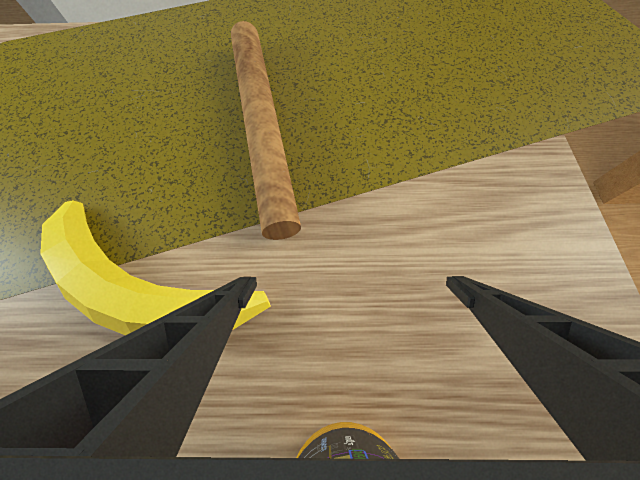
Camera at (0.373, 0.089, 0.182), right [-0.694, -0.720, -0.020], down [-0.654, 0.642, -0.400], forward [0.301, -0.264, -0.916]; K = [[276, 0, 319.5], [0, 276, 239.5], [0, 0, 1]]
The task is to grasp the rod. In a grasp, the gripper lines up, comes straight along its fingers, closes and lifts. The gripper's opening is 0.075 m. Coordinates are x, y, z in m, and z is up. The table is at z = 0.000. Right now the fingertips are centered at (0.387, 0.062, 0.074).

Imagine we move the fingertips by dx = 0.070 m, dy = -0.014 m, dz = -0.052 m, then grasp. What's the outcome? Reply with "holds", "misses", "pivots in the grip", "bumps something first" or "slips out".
slips out
